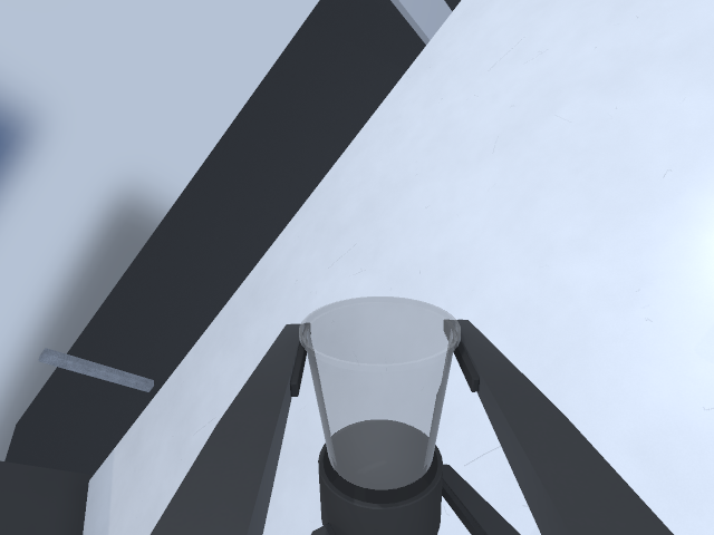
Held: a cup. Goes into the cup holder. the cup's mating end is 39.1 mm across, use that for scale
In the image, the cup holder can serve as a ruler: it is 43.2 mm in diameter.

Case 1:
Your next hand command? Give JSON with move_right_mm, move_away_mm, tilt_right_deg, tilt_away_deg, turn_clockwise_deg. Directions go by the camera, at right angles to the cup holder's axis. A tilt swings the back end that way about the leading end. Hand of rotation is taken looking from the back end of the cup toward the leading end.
{"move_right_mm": -0.1, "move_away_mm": 0.1, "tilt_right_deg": 0, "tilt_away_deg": 0, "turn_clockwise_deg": 0}
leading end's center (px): (380, 449)
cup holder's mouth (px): (380, 457)
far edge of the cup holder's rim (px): (379, 421)
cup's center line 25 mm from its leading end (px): (379, 391)
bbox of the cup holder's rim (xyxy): [323, 421, 437, 503]
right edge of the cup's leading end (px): (432, 449)
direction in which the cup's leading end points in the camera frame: [0.02, 0.95, 0.30]
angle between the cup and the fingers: 90°
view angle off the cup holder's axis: 49°

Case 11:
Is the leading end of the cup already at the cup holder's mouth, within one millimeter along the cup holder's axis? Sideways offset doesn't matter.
no
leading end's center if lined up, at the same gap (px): (380, 449)
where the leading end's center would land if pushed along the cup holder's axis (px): (380, 457)
